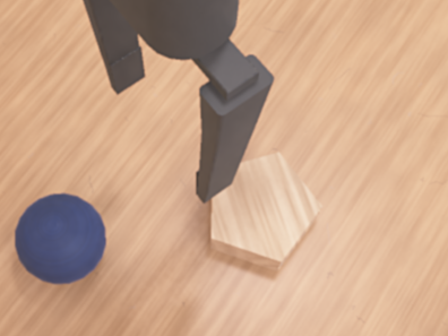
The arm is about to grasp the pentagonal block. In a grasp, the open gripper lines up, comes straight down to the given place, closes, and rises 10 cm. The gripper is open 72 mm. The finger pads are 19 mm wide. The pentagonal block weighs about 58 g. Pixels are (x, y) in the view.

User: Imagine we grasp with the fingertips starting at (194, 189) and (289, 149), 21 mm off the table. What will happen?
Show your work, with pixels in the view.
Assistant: Way in: clear.
The fingers overlap it by 4 mm from their tips.
Width at the pads: 55 mm
Once gripped, the pads press on it about 20° from head-on.
Weight: about 58 g
Center of mass: (259, 210), 28 mm horizontally from the middle of where it's gripped
The pads can hold that.
Answer: It's held firmly, and lifts cleanly.
